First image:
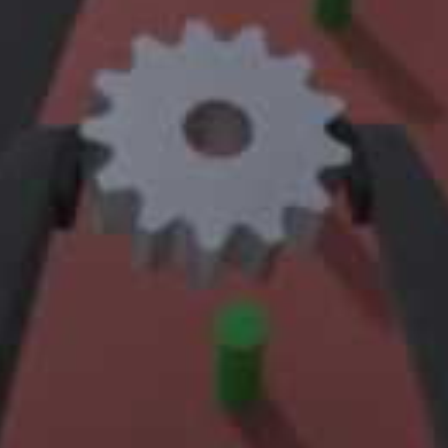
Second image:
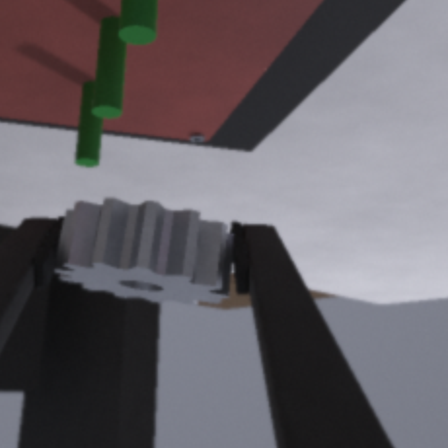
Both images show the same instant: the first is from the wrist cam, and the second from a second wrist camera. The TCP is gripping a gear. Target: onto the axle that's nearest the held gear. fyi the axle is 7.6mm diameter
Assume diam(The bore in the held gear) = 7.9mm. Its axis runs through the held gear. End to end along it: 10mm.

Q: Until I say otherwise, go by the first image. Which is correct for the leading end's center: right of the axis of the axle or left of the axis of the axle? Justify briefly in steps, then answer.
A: Leading end at (209,176), axle at (241,324)
Gap along the axis ≈ 37.6 mm
Pushed straight on, it lands at (211,308)
Its miss has a component of 29.7 px left
Scale that way ≈ 6.87 px/mm
Offset = 29.7 / 6.87 = 4.3 mm
Final answer: left
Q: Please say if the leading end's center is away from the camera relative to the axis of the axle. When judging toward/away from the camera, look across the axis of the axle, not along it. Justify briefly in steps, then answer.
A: The first image: leading end at (209,176), axle at (241,324)
The second image: leading end at (150,225), axle at (137,35)
Let g be the gap along the axis, d the offset away from the first image's camera, and s the offset to the right in the first image
s ≈ -4.3 mm
In the first image it looks 17.5 mm out along the axis: 0.41 g + 0.91 d + 0.03 s = 17.5
In the second image it looks 33.6 mm out along the axis: 0.87 g + 0.5 d + 0.03 s = 33.6
Solving: g = 37.3 mm, d = 2.6 mm
Final answer: yes
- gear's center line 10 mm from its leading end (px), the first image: (217,131)
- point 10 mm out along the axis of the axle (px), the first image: (242,295)
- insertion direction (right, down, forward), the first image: [-0.01, 0.52, 0.85]
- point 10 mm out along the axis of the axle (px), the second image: (134,80)
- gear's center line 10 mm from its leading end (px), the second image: (141,282)
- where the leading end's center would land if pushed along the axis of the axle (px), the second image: (159,42)
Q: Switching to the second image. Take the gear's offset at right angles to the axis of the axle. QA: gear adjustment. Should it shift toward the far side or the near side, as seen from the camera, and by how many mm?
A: Near side, 2.3 mm
